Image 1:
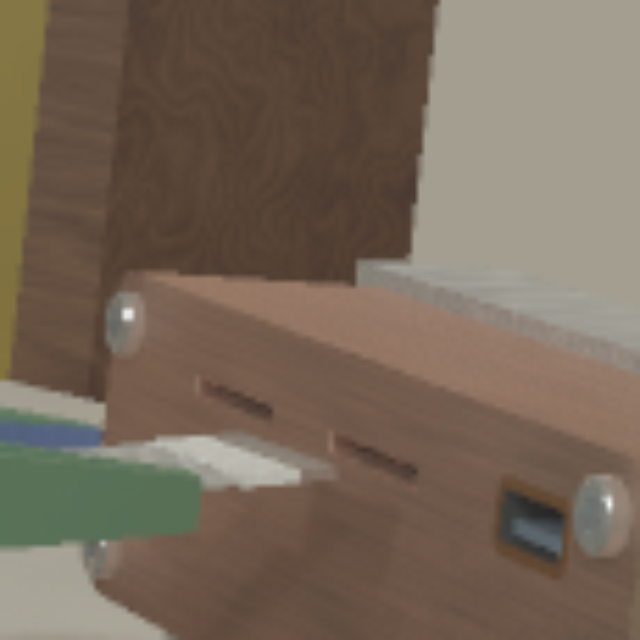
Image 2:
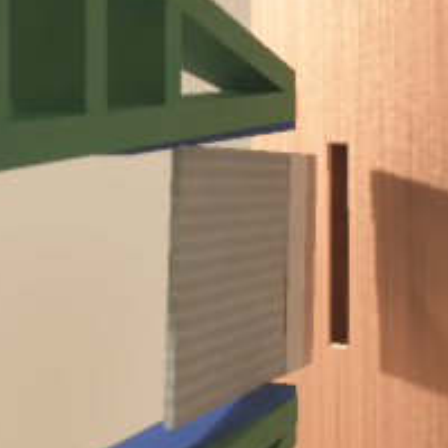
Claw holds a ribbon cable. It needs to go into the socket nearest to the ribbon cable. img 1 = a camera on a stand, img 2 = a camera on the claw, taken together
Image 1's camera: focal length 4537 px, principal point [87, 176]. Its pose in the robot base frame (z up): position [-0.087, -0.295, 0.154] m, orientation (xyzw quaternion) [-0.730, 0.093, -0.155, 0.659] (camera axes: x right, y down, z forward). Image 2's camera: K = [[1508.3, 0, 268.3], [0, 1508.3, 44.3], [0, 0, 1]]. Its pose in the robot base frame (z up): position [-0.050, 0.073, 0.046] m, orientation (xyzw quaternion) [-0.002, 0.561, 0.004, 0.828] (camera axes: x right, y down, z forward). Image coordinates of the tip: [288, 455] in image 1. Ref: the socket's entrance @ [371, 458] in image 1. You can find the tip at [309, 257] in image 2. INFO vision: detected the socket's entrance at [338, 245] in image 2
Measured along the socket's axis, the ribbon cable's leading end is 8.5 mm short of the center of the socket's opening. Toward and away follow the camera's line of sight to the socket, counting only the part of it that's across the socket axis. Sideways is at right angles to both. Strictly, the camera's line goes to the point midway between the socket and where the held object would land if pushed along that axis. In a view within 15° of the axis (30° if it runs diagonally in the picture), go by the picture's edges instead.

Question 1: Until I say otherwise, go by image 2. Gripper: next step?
Swing the ribbon cable's tail end 2 degrees down in the image and 8 degrees away from the camera, pivoting on its tip. Then guide it straight in.
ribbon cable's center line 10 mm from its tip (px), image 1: [193, 463]
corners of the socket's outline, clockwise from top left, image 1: [331, 433], [415, 468], [413, 485], [329, 449]
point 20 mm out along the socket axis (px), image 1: [175, 449]
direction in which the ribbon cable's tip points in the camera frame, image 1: [0.90, -0.05, 0.43]
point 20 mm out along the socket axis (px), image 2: [261, 274]
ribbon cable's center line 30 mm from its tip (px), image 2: [212, 277]
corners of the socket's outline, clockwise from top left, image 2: [330, 145], [345, 145], [346, 345], [330, 344]
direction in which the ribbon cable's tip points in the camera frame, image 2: [0.26, 0.09, 0.96]
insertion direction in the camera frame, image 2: [0.37, 0.00, 0.93]
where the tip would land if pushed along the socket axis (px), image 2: [339, 245]
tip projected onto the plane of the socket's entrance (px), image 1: [371, 459]
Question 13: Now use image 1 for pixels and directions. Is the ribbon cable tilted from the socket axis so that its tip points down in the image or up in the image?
up
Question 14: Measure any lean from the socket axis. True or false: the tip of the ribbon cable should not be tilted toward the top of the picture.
True
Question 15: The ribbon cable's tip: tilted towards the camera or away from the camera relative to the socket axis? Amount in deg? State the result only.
away, 4 degrees
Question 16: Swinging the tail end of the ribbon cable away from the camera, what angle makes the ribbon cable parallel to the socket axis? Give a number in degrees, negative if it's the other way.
4
